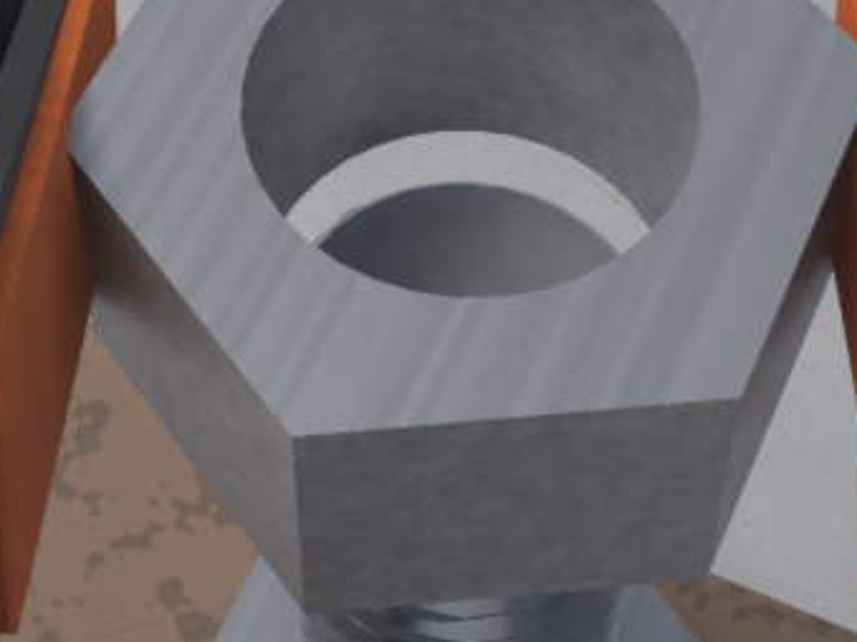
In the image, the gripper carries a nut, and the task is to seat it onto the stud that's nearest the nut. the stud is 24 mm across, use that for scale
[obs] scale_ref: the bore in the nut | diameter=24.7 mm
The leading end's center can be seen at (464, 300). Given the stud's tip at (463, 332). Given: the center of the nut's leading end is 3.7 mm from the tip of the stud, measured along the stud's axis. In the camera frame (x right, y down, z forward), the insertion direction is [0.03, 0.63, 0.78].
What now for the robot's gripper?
It's lined up and straight, so guide it straight on.
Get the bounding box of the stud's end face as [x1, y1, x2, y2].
[285, 183, 643, 494]
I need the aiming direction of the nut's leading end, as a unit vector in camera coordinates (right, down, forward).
[0.04, 0.63, 0.78]
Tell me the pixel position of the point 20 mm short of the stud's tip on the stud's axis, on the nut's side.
(469, 144)
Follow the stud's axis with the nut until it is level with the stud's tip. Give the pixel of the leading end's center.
(463, 332)
